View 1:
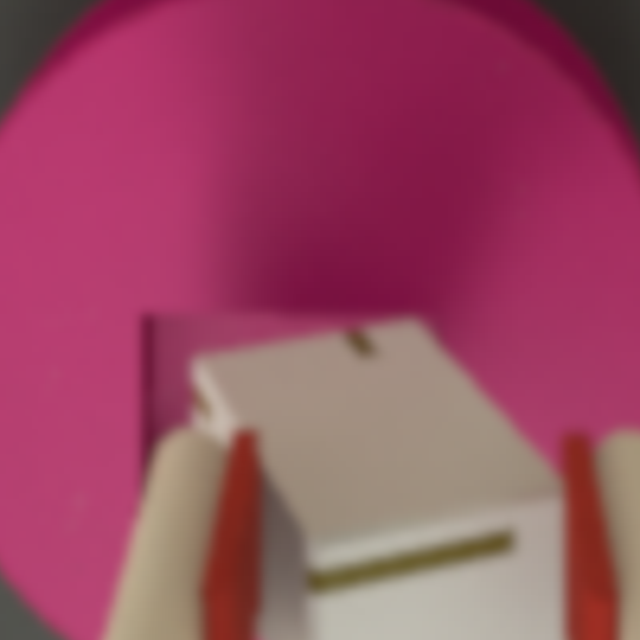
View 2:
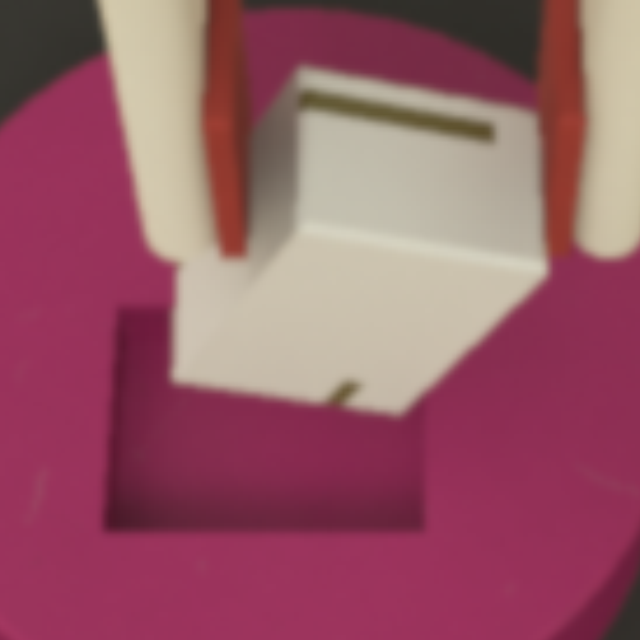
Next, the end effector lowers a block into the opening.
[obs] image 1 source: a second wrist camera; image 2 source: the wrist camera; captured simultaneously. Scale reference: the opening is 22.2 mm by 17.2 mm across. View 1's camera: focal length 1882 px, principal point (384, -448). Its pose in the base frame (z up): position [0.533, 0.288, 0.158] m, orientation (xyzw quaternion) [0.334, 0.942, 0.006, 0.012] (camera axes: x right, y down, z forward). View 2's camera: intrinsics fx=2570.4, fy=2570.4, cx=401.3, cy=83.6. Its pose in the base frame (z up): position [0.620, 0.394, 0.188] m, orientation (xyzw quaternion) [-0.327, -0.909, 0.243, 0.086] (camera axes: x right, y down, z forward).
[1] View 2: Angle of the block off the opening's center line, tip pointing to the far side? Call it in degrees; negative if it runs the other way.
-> 3

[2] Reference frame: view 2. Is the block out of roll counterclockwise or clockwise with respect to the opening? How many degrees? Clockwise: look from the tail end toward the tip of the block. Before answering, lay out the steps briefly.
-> Across its tip, its midline runs from (181, 307) to (390, 340)
Matched to the opening, that would run from (181, 306) to (390, 341)
So it's rolled about 1° counterclockwise
So: counterclockwise, 1°

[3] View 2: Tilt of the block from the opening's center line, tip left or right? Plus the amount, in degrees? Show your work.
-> Tip at (287, 324)
20 mm back along its center line: (395, 202)
If it were straight, that would be at (274, 190)
The difference has a component of 119.3 px right
At about 16.0 px/mm, that's 119.3 / 16.0 = 7.5 mm
Its tail end leans asin(7.5 / 20) = 22° that way, so its tip points left
So: left, 22°

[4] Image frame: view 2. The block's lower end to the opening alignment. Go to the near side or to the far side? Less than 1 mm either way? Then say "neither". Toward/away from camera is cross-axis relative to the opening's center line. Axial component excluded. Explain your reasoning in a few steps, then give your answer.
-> View 2: tip at (287, 324), opening at (267, 416)
View 1: tip at (305, 413), opening at (289, 430)
Let g be the gap along the axis, d the offset away from view 2's camera, and s the offset to the right in view 2
s ≈ 2.0 mm
In view 2 it looks 6.1 mm out along the axis: 0.39 g + 0.92 d - 0.01 s = 6.1
In view 1 it looks -1.2 mm out along the axis: 0.44 g - 0.87 d - 0.23 s = -1.2
Solving: g = 6.2 mm, d = 4.0 mm
So: near side
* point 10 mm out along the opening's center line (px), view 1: (279, 501)
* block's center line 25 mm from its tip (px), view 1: (442, 607)
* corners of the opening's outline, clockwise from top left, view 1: (140, 312), (441, 318), (438, 548), (138, 541)
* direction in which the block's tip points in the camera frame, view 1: [-0.36, -0.03, 0.93]
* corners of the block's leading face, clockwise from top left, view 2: (183, 239), (389, 273), (390, 408), (178, 377)
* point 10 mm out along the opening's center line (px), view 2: (260, 358)
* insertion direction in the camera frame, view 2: [0.00, 0.50, 0.87]
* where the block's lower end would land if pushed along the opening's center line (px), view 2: (290, 360)
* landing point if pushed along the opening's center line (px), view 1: (310, 373)

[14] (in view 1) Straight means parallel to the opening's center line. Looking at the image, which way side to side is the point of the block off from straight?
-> Left

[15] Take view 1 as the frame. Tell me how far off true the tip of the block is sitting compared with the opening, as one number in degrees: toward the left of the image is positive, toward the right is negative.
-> 22°
